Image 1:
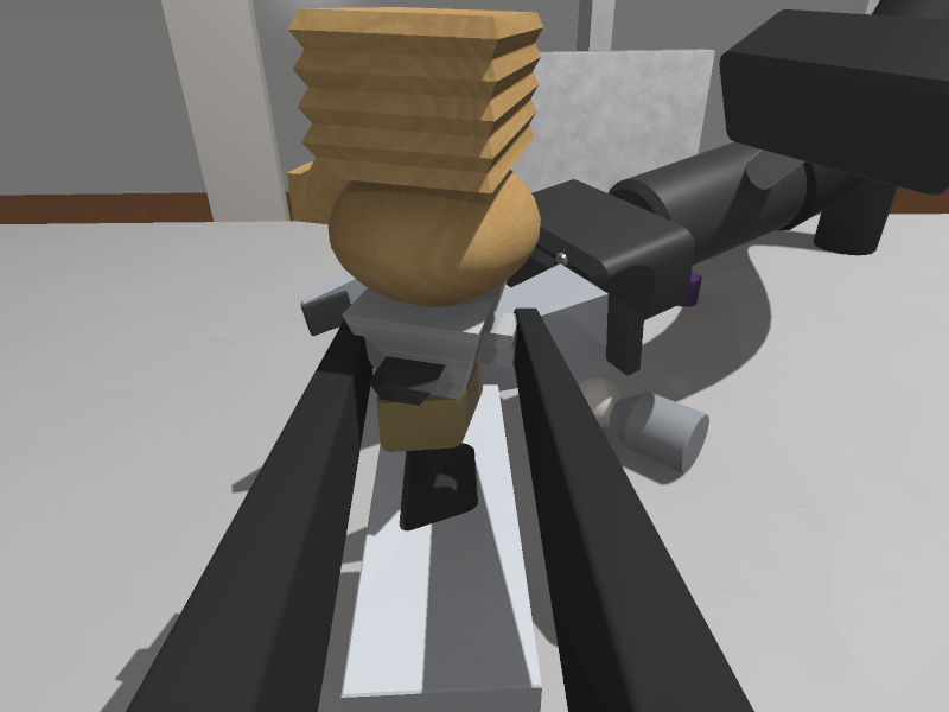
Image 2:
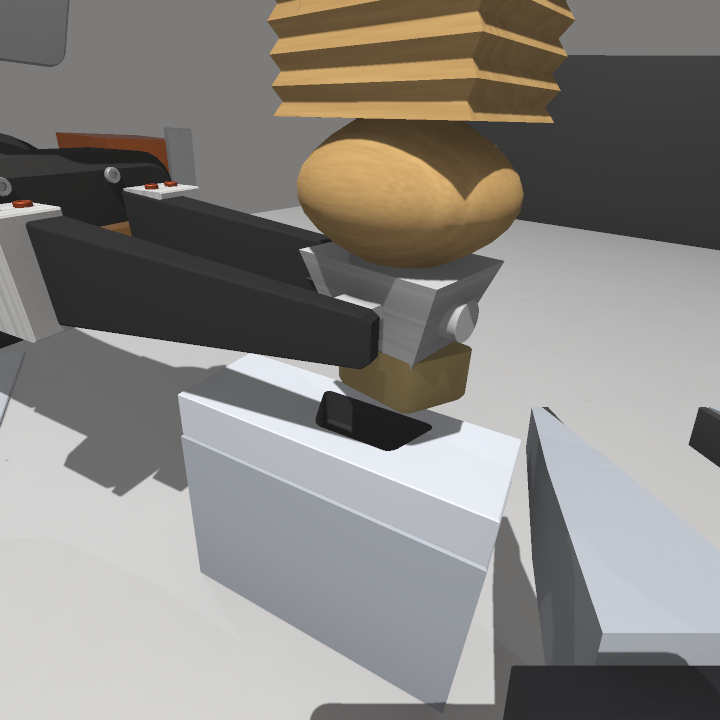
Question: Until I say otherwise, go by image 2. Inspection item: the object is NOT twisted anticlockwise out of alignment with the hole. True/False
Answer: True
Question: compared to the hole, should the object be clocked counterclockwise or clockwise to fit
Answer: counterclockwise
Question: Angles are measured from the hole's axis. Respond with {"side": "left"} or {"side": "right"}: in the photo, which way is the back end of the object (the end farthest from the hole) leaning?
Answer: {"side": "left"}
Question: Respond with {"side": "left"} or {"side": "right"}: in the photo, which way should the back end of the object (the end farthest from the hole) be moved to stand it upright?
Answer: {"side": "right"}
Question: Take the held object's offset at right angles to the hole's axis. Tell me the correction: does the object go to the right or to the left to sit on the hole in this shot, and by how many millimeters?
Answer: To the left, 6 millimeters
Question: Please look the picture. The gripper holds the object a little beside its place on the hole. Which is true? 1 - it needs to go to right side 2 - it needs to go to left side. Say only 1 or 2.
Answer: 2
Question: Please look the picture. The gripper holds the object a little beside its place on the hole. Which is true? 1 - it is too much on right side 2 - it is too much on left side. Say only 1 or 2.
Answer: 1
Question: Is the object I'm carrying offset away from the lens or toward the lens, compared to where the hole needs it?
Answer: It's offset toward the lens.
